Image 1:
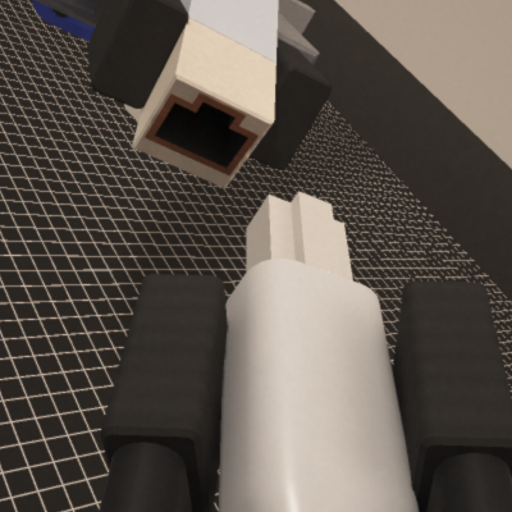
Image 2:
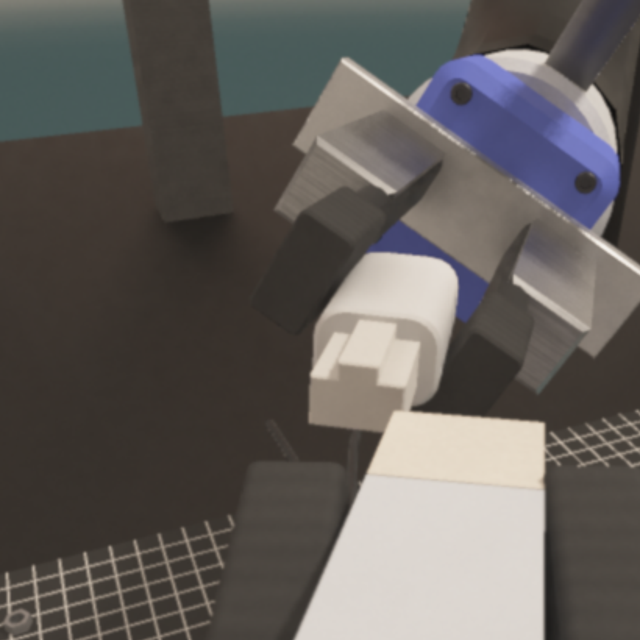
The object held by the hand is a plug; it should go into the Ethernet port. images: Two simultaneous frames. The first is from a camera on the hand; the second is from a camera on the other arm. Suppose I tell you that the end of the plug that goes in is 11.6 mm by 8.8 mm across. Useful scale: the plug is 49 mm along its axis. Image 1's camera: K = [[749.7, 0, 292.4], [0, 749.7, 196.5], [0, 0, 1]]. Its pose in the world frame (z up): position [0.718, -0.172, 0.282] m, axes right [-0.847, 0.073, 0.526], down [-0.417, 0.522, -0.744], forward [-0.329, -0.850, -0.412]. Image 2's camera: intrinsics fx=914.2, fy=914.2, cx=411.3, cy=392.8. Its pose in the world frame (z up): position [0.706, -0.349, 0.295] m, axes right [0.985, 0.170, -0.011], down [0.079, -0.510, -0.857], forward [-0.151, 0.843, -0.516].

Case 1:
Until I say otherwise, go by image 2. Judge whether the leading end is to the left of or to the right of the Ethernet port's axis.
Left

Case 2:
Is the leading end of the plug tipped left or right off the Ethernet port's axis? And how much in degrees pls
2° right

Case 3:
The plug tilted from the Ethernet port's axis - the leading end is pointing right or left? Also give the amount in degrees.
2° right

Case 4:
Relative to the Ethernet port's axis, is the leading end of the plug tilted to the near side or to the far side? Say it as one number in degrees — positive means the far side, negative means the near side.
4

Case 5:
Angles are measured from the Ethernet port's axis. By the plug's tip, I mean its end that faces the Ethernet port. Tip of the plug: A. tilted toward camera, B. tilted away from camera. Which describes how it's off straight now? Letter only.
B
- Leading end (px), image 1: x=295, y=224
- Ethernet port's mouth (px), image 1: x=201, y=136
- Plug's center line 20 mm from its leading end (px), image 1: x=304, y=337
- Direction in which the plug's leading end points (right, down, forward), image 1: [-0.05, -0.63, 0.78]
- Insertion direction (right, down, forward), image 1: [0.00, -0.67, 0.74]
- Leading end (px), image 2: x=356, y=405
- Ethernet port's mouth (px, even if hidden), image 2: x=464, y=480
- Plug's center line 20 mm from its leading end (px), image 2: x=381, y=346
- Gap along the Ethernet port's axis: 13 mm
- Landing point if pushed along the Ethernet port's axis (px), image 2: x=333, y=447
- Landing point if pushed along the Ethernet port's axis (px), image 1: x=295, y=164
